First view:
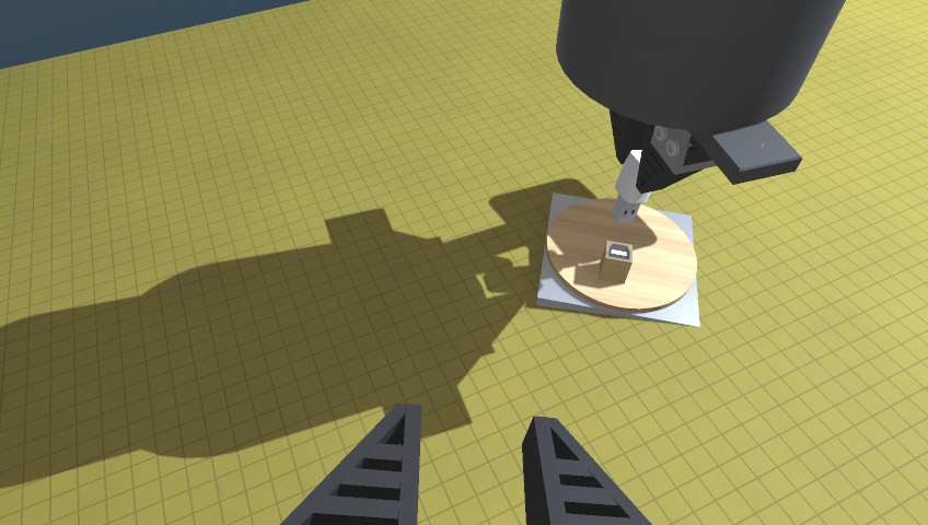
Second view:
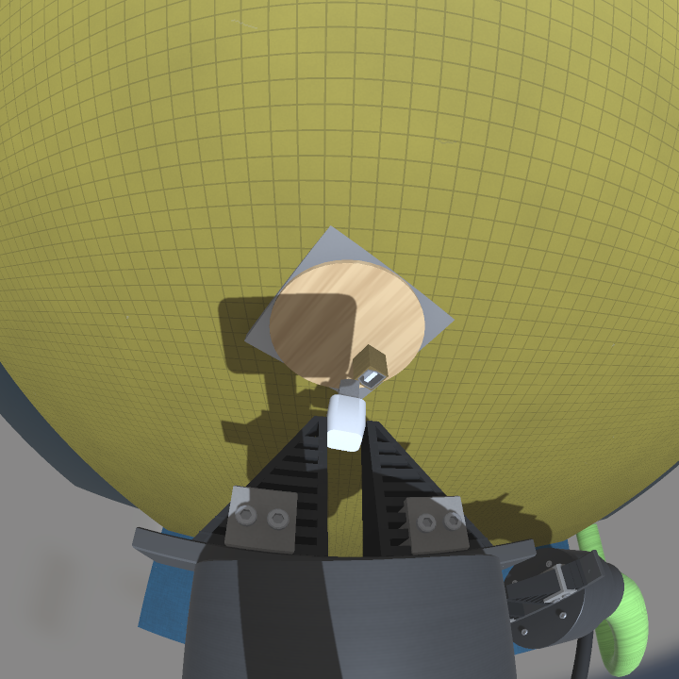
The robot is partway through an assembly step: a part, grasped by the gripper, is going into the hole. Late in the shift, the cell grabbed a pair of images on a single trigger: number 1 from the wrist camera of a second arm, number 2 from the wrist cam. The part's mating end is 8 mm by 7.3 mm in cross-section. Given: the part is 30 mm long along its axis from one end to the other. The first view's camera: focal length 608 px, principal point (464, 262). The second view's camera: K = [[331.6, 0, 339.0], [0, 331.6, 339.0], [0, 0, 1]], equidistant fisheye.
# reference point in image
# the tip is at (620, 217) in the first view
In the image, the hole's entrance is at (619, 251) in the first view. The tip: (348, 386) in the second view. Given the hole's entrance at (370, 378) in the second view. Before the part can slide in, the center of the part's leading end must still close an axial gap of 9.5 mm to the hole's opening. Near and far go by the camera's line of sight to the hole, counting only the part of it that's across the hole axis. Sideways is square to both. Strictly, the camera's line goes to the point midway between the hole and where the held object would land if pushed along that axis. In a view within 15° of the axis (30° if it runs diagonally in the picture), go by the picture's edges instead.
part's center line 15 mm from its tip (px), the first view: (632, 188)
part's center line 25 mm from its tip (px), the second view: (344, 430)
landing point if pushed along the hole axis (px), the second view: (348, 370)
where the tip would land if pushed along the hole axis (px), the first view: (615, 233)
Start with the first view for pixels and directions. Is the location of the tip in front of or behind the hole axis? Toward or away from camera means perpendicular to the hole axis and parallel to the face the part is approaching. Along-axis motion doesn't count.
behind
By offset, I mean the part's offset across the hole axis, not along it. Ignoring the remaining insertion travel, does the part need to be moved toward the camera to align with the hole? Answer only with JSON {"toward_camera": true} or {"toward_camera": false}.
{"toward_camera": true}
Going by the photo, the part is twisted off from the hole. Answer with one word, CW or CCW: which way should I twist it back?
CW
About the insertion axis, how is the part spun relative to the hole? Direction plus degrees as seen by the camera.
CCW 27°
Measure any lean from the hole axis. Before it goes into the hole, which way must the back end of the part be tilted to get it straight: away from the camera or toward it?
The back end must be tilted 9° toward the camera.
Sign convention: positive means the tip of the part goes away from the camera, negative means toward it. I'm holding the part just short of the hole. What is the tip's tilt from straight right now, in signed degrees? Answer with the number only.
-9
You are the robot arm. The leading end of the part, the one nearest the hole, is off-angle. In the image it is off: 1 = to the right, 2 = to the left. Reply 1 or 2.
2
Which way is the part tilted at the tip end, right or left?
Left
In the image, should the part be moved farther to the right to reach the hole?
Yes
